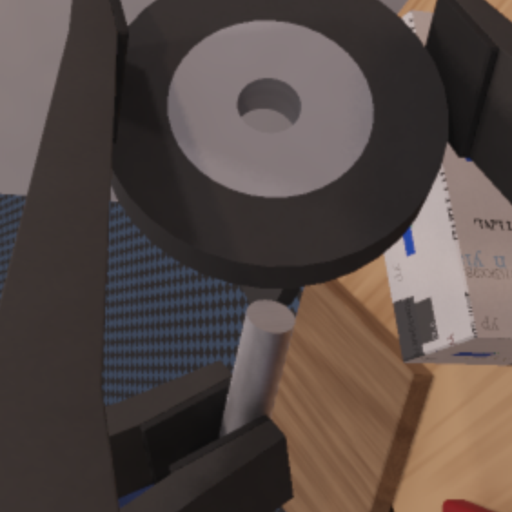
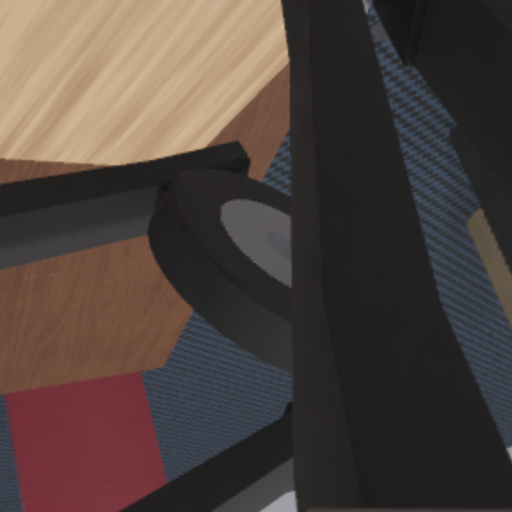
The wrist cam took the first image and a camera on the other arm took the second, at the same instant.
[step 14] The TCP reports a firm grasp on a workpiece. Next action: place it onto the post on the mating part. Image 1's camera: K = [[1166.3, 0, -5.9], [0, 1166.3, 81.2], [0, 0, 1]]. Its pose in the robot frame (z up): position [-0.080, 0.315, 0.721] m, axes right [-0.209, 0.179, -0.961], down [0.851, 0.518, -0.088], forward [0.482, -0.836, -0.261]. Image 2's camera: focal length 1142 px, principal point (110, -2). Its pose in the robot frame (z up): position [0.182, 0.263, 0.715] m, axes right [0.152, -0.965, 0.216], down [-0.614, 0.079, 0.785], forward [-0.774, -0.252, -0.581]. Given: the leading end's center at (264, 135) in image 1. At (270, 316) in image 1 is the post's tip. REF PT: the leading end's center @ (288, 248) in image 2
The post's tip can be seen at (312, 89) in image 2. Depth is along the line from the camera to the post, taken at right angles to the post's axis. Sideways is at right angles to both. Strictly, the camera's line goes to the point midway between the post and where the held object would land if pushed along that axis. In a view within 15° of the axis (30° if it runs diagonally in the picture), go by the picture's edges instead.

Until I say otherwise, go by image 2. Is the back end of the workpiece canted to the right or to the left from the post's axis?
left

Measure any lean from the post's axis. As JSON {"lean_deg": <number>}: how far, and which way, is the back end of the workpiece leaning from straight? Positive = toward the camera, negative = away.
{"lean_deg": 28}

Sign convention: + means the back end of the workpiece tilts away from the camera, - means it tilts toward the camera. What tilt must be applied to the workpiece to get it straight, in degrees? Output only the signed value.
+28

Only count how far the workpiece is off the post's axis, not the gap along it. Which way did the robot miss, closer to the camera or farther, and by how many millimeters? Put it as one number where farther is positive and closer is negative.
-4.8 mm

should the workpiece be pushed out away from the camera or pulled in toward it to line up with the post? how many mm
pushed out away from the camera, 4.8 mm
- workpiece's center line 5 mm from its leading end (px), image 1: (266, 118)
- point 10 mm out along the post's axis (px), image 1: (282, 268)
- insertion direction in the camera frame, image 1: [-0.05, 0.85, 0.52]
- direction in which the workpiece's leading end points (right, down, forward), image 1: [0.13, 0.50, 0.86]
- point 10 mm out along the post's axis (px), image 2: (298, 129)
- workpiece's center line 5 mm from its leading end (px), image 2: (274, 269)
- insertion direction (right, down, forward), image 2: [0.12, -0.73, -0.67]
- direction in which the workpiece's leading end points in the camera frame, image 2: [0.46, -0.84, -0.29]
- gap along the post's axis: 34.7 mm
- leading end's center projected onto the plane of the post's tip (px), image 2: (336, 120)
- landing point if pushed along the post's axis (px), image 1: (226, 313)

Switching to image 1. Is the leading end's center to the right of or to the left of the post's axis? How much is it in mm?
left, 6.8 mm
